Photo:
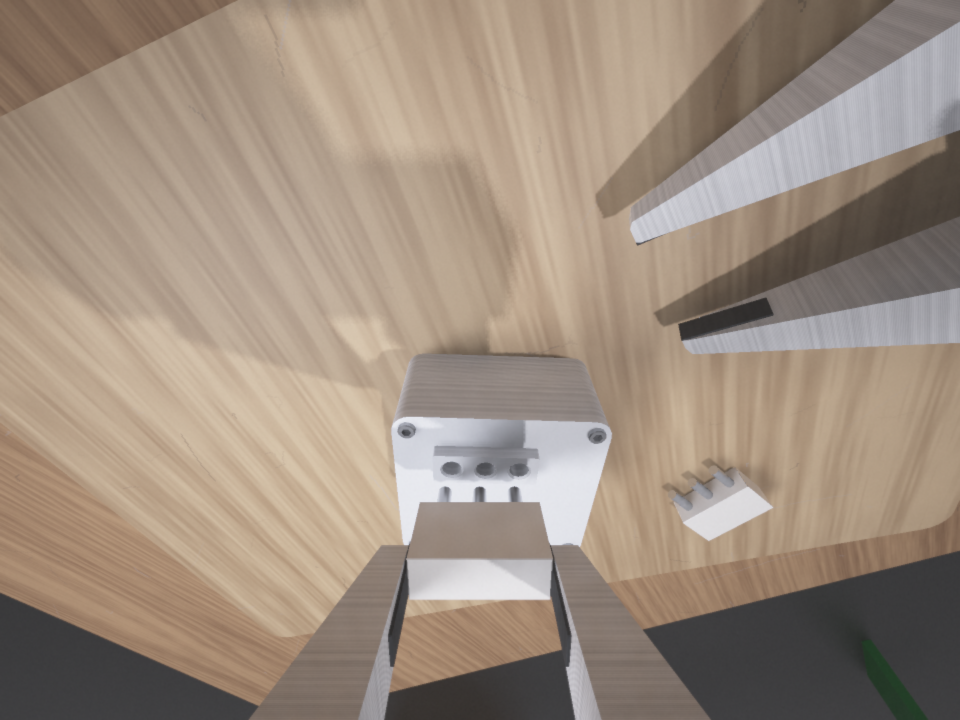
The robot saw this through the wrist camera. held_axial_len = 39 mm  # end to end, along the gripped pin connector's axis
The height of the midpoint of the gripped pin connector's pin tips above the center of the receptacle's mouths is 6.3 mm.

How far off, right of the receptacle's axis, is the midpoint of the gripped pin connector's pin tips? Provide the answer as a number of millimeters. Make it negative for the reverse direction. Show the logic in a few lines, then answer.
Leading end at [479, 492], receptacle at [485, 470]
Gap along the axis ≈ 6.3 mm
Pushed straight in, it lands at [479, 477]
Its miss has a component of 5.9 px left
Scale that way ≈ 2.79 px/mm
Offset = 5.9 / 2.79 = 2.1 mm
=> -2.1
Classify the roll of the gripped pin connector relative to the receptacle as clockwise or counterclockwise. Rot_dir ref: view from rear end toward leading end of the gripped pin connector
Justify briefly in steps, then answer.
Across its leading end, its midline runs from [439, 492] to [520, 492]
Matched to the receptacle, that would run from [439, 490] to [520, 493]
So it's rolled about 2° counterclockwise
=> counterclockwise
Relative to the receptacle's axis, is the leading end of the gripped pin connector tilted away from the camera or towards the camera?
away
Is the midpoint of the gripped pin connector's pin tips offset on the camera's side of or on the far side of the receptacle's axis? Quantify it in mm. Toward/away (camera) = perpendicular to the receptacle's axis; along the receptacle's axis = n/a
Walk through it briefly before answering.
Leading end at [479, 492], receptacle at [485, 470]
Gap along the axis ≈ 6.3 mm
Pushed straight in, it lands at [479, 477]
Its miss has a component of 7.1 px away from the camera
Scale that way ≈ 1.92 px/mm
Offset = 7.1 / 1.92 = 3.7 mm
=> far side, 3.7 mm
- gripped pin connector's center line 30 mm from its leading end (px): [479, 555]
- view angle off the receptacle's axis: 48°
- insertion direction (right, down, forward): [0.00, -0.54, 0.84]
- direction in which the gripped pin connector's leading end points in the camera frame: [0.00, -0.27, 0.96]
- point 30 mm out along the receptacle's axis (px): [486, 549]
